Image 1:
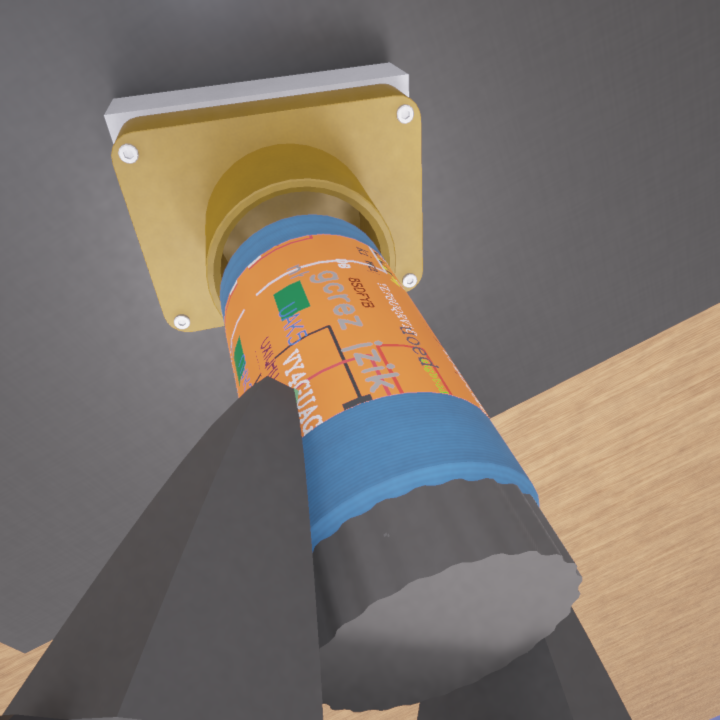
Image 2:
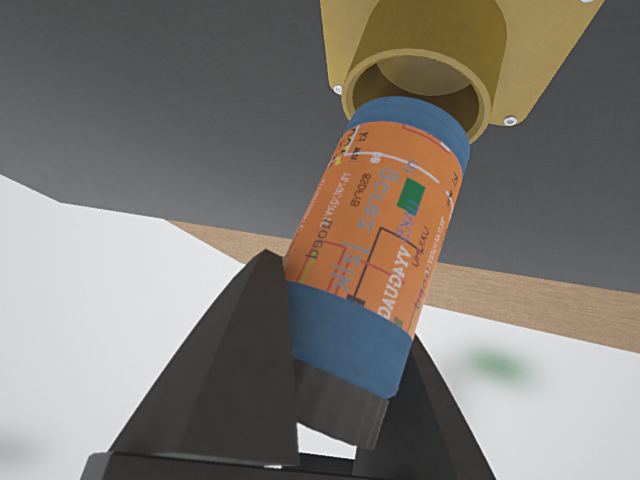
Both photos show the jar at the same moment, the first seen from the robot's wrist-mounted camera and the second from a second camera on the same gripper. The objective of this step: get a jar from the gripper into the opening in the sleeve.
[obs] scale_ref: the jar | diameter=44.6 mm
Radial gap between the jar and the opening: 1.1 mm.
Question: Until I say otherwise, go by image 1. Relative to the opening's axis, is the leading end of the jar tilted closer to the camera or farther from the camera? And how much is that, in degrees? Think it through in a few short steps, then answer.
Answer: If it were straight, the jar would be seen about 30° from end-on
It's seen about 34° from end-on
Its tail end leans 34 - 30 = 4° farther from the camera, so its leading end points closer to the camera
So: 4 degrees closer

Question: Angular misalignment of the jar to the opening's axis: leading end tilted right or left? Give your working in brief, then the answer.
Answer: Leading end at [303, 289]
50 mm back along its center line: [356, 417]
If it were straight, that would be at [339, 408]
The difference has a component of 14.2 px right
At about 4.95 px/mm, that's 14.2 / 4.95 = 2.9 mm
Its tail end leans asin(2.9 / 50) = 3° that way, so its leading end points left
So: left

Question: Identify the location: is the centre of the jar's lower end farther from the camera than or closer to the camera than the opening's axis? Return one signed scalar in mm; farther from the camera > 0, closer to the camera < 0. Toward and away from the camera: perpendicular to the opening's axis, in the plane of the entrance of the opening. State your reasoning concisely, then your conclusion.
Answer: Image 1: leading end at [303, 289], opening at [304, 274]
Image 2: leading end at [406, 141], opening at [410, 113]
Let g be the gap along the axis, d the offset away from image 1's camera, and s the offset to the right in image 1
s ≈ -1.4 mm
In image 1 it looks 3.8 mm out along the axis: 0.47 g + 0.88 d + 0.01 s = 3.8
In image 2 it looks 9.7 mm out along the axis: 0.76 g - 0.63 d + 0.12 s = 9.7
Solving: g = 11.5 mm, d = -1.8 mm
So: -1.8

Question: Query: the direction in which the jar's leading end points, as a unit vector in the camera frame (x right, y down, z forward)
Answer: [-0.29, -0.62, 0.73]

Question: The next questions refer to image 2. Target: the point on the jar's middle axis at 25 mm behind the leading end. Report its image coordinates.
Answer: [385, 197]

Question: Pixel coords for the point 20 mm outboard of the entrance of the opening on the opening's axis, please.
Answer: [397, 157]

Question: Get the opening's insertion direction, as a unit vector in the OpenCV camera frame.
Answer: [0.32, -0.90, 0.29]

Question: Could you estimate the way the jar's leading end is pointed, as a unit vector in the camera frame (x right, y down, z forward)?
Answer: [0.39, -0.86, 0.34]

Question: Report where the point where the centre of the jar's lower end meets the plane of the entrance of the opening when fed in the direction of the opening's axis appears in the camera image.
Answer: [414, 116]

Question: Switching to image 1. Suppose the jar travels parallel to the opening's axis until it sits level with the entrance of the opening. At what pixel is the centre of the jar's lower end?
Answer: [298, 270]

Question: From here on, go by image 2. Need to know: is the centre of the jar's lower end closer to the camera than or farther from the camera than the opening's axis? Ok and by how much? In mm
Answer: 1.5 mm farther

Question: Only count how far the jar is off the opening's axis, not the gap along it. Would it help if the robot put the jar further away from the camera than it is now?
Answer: No
